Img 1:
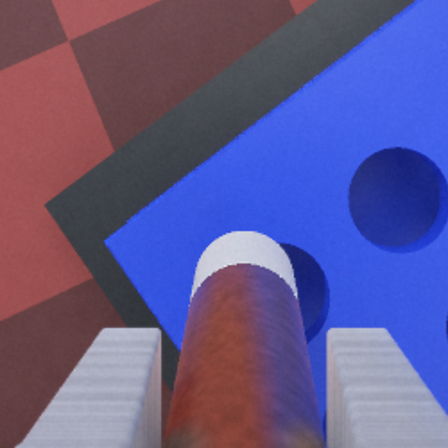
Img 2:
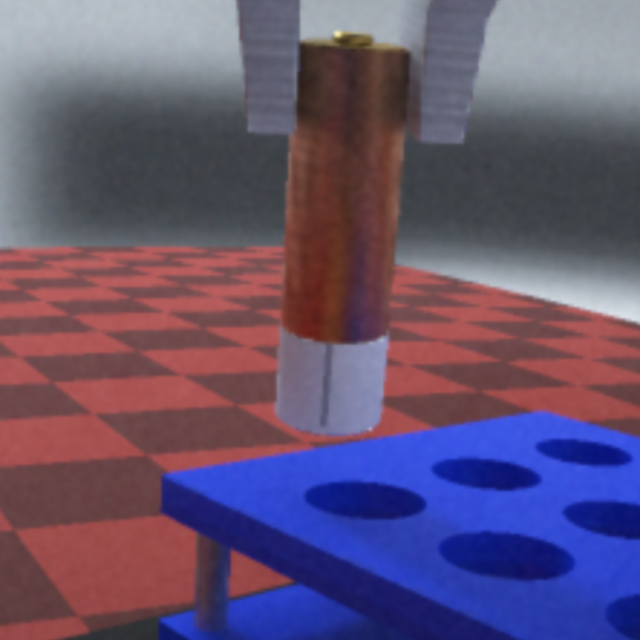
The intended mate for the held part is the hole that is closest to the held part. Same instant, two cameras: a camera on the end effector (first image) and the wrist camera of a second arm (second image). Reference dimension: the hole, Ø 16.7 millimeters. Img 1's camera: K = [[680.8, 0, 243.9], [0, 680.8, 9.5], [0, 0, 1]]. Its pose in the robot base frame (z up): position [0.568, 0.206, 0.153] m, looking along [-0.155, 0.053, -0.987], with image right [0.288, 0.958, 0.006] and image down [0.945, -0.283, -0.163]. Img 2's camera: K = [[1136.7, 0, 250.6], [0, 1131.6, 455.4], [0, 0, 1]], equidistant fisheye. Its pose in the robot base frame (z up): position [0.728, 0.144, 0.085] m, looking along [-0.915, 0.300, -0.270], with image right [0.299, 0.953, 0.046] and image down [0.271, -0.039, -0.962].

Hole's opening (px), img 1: [277, 297]
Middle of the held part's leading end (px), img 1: [244, 279]
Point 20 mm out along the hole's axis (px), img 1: [285, 336]
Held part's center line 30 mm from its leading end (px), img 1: [244, 397]
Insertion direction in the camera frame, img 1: [-0.01, 0.16, 0.99]
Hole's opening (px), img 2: [365, 499]
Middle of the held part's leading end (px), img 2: [328, 416]
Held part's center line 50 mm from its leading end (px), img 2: [352, 43]
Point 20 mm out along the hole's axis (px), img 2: [376, 353]
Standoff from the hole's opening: 10.1 mm
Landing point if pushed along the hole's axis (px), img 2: [323, 487]
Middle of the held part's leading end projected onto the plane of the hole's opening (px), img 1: [243, 264]

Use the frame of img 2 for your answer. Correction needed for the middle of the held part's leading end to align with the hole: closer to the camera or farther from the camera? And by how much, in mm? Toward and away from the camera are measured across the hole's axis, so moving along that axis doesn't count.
Closer, 4.3 mm

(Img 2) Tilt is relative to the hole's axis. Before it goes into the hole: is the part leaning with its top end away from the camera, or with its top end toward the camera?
toward

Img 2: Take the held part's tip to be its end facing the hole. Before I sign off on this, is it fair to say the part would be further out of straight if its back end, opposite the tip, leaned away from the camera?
No

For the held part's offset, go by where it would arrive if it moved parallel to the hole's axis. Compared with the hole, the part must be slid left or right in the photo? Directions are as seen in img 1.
Right

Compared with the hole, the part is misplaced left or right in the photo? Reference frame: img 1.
Left

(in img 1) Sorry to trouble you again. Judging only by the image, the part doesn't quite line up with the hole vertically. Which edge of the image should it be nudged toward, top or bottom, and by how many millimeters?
Bottom, 4.9 mm

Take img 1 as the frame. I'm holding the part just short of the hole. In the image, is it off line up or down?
up
